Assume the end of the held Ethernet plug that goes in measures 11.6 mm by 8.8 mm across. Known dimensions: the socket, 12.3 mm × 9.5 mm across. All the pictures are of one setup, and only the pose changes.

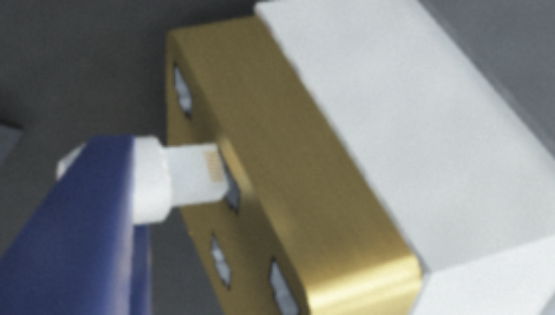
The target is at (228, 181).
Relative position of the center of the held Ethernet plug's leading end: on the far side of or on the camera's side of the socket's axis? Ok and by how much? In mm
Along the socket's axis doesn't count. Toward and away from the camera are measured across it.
far side, 2.4 mm
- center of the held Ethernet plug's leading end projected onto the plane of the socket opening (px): (222, 171)
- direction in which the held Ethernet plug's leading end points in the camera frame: [0.89, -0.12, 0.44]
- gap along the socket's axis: 1.0 mm

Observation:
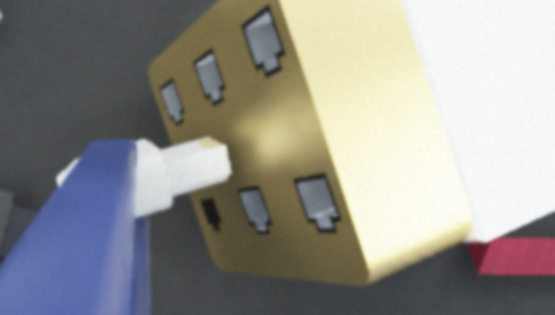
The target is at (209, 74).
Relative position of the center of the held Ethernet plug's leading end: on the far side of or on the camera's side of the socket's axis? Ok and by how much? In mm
camera's side, 0.2 mm
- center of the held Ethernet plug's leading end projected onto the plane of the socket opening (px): (233, 150)
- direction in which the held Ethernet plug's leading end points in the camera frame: [0.91, -0.28, 0.31]
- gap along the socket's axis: 3.6 mm

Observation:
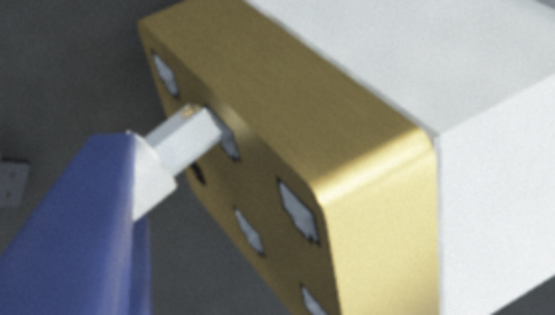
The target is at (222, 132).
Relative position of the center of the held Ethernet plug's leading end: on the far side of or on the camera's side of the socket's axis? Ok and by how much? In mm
far side, 2.0 mm
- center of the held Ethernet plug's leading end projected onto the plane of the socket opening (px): (211, 114)
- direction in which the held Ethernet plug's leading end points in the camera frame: [0.76, -0.62, 0.17]
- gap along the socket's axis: 1.7 mm

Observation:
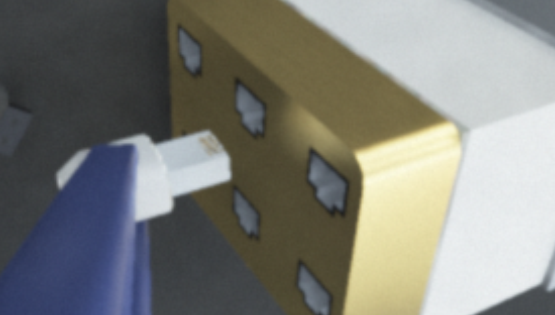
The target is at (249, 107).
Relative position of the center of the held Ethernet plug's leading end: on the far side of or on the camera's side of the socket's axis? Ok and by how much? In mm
camera's side, 0.8 mm
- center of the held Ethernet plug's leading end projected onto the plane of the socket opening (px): (261, 142)
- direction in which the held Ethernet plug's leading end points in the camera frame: [0.91, -0.28, 0.31]
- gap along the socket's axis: 11.0 mm

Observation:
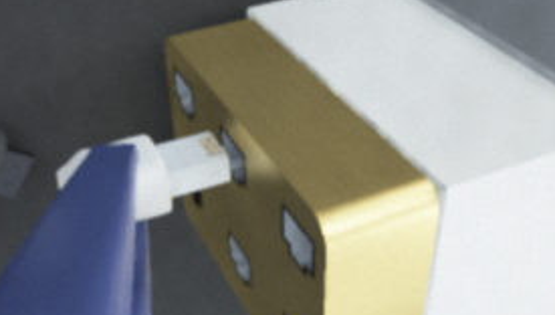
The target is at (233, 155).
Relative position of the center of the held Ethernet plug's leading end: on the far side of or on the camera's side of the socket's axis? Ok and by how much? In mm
far side, 1.4 mm
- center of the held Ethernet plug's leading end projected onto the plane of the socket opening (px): (230, 152)
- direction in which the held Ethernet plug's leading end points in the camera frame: [0.91, -0.27, 0.30]
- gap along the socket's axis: 2.5 mm

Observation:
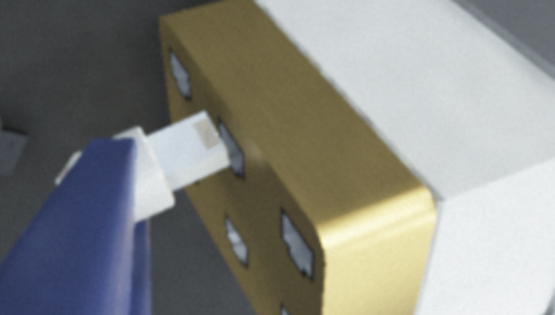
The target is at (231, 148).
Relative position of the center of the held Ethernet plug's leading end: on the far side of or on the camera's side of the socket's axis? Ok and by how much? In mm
camera's side, 2.5 mm
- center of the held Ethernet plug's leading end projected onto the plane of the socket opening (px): (229, 134)
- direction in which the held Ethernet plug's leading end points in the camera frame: [0.90, -0.42, 0.15]
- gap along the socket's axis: 3.1 mm

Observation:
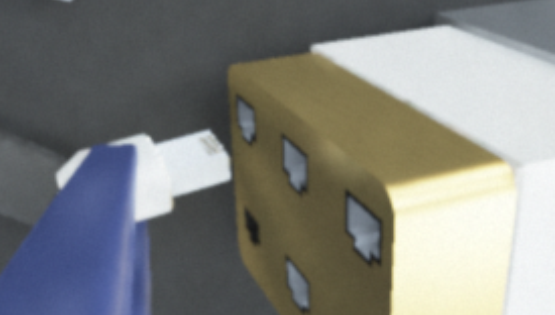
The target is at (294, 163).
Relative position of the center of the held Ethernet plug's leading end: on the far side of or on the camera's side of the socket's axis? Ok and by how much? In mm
far side, 10.5 mm
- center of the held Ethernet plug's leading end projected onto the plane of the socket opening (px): (275, 144)
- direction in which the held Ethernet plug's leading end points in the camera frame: [0.91, -0.28, 0.31]
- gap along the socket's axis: 13.9 mm

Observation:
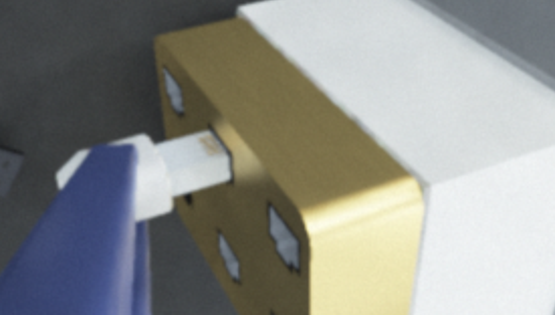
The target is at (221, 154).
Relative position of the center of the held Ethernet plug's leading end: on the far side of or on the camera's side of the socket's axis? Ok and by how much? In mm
0.0 mm
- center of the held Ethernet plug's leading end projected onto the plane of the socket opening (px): (221, 154)
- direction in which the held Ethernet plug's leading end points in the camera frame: [0.91, -0.28, 0.31]
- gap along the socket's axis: 0.3 mm
